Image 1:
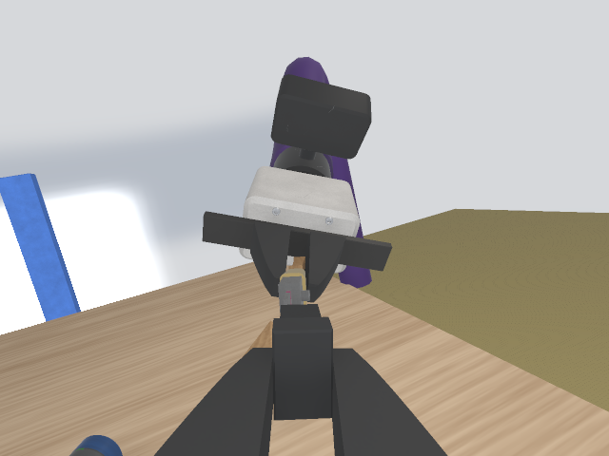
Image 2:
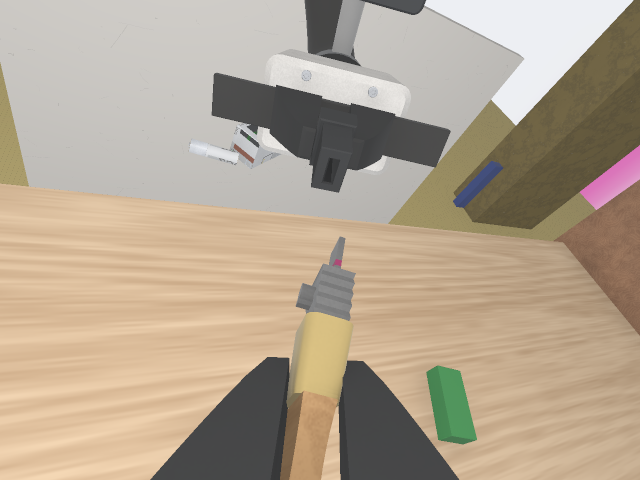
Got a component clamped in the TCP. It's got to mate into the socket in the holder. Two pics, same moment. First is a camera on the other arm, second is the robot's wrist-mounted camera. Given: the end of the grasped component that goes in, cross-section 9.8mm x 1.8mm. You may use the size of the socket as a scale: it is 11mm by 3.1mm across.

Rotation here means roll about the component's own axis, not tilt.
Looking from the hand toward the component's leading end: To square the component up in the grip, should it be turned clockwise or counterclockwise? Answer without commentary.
counterclockwise

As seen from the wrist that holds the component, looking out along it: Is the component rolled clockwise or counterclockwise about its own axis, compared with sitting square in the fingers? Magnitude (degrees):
clockwise, 14°

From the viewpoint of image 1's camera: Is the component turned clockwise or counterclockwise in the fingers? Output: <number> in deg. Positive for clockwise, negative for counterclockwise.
-14

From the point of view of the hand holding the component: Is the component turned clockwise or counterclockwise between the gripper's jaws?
clockwise
